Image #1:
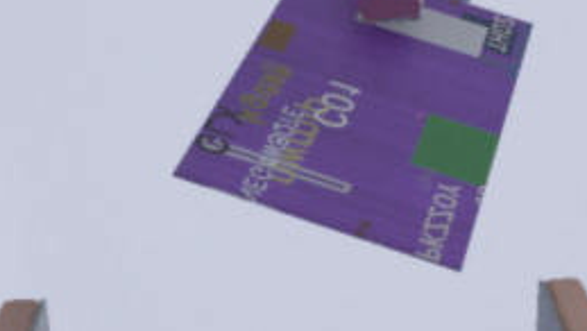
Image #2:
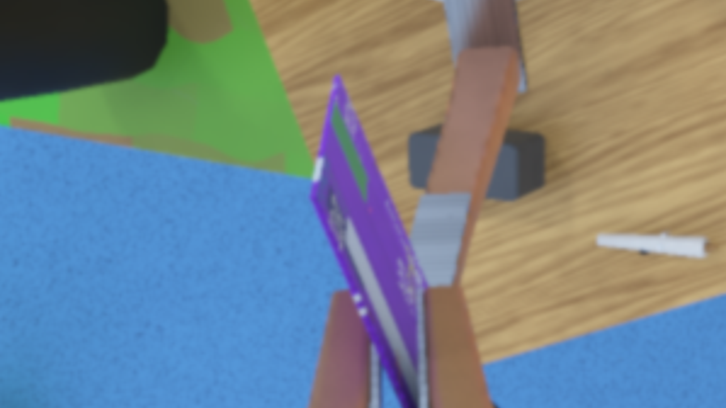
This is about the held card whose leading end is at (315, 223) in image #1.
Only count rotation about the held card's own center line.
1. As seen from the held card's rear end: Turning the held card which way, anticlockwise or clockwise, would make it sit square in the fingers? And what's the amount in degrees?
Clockwise, 20°
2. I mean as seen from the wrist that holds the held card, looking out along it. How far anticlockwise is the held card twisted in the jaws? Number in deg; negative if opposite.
20
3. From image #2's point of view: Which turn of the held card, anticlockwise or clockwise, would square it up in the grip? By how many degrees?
Clockwise, 20°
